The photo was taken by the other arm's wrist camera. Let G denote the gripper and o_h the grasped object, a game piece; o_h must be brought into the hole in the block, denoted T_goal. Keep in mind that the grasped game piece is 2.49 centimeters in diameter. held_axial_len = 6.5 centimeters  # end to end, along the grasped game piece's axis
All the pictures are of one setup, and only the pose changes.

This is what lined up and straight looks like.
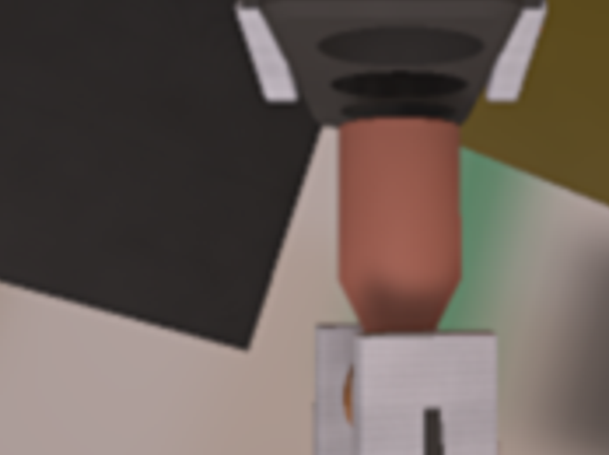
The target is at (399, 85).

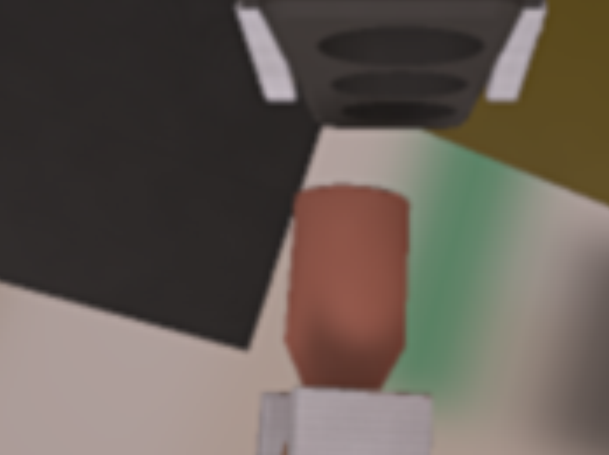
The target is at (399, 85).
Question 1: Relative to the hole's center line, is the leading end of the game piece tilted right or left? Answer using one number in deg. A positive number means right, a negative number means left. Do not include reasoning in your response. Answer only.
+3
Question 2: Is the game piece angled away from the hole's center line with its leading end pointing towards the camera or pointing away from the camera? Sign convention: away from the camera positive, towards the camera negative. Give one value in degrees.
+11
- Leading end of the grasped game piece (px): (353, 199)
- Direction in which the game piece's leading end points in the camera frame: [0.04, -0.95, 0.32]

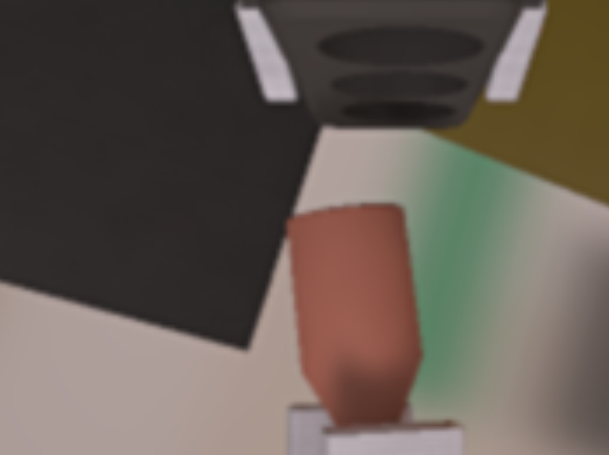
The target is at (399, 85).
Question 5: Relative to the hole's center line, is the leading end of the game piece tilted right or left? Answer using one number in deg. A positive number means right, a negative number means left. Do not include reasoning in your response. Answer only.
-7
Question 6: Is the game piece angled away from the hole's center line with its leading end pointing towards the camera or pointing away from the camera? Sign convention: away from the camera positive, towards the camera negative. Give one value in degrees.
+5
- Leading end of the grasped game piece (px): (345, 213)
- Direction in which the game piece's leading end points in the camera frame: [-0.12, -0.97, 0.21]

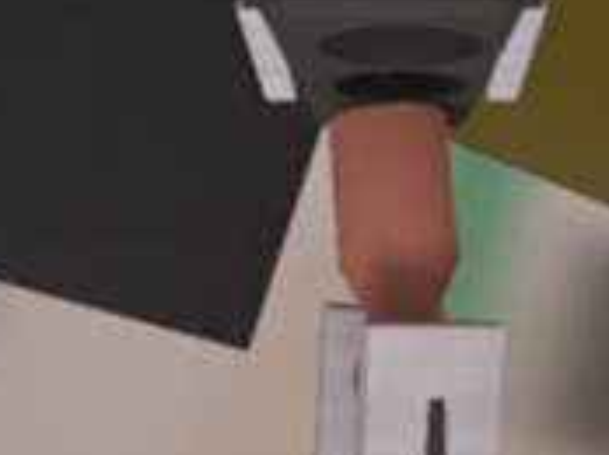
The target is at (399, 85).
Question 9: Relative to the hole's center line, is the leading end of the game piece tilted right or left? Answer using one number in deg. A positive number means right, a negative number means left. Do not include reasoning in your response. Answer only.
-5
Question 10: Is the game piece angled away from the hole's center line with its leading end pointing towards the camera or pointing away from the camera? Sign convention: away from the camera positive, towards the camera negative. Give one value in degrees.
+5
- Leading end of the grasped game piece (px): (386, 118)
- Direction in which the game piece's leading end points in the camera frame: [-0.08, -0.97, 0.22]
